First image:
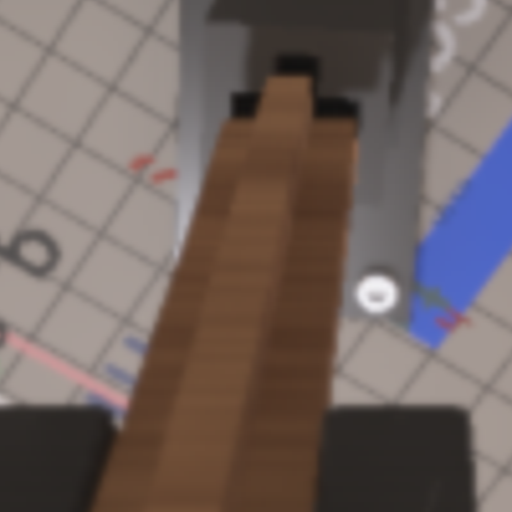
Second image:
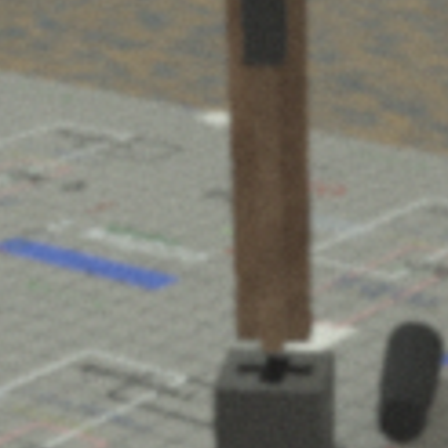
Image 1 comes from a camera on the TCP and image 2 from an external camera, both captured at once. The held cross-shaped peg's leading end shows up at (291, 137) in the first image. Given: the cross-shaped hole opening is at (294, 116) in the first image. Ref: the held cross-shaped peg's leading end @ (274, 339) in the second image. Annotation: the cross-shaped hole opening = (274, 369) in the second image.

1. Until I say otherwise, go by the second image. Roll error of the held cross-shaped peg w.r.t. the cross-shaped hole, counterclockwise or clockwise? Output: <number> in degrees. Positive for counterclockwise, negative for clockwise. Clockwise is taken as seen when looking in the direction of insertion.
4
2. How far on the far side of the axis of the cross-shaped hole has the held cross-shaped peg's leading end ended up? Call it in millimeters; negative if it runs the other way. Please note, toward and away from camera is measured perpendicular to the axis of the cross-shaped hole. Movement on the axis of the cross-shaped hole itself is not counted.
-0.1
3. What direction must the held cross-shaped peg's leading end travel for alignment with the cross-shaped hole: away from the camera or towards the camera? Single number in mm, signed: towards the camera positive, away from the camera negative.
-0.1
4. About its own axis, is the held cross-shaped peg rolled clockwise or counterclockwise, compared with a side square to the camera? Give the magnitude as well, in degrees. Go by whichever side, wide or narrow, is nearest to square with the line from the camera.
5 degrees clockwise
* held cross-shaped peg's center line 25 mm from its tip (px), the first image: (268, 239)
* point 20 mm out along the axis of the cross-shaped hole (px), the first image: (280, 189)
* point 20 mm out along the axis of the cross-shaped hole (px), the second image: (272, 275)
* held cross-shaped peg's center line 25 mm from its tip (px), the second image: (271, 218)
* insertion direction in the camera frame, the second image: [0.01, 0.92, 0.40]
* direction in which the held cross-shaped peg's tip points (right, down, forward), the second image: [0.01, 0.92, 0.39]
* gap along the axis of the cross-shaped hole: 6.5 mm
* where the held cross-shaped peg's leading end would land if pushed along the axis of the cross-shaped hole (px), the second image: (275, 369)
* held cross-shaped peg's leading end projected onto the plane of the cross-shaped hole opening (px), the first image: (295, 115)
